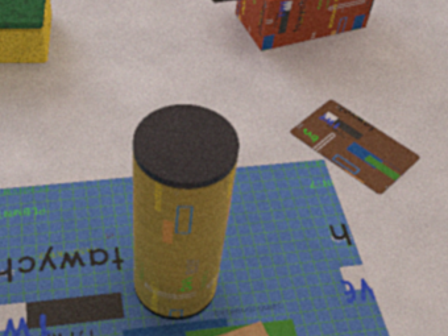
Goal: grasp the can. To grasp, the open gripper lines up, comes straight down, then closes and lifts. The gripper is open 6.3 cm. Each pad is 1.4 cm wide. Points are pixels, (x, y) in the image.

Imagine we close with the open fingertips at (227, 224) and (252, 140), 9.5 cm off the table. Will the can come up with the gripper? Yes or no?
No
